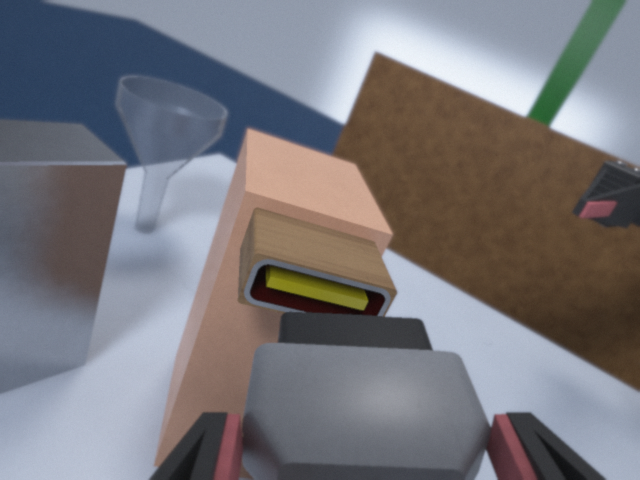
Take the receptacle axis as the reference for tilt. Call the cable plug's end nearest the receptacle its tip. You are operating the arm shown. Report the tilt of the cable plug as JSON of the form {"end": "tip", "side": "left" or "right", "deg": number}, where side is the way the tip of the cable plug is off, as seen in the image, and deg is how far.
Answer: {"end": "tip", "side": "right", "deg": 6}
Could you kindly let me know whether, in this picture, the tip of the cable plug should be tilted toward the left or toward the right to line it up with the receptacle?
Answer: The tip should be tilted toward the left.
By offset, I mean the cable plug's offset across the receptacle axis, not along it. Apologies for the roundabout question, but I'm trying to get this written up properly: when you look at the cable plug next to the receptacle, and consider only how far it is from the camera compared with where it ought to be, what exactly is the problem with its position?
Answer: It's too far from the camera
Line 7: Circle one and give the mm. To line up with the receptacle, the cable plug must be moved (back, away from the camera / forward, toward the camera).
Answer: Forward, toward the camera, 3 mm
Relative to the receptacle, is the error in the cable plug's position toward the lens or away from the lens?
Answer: Away from the lens
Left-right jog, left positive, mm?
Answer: 4 mm
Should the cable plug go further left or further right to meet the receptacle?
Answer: left
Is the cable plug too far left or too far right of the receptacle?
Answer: right
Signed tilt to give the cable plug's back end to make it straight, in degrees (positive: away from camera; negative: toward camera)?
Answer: +5°
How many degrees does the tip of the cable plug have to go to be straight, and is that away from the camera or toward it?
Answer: 5°, toward the camera
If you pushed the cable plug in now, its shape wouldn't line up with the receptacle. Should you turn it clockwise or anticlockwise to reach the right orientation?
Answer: Turn it clockwise.
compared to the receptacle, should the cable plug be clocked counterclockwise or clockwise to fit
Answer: clockwise
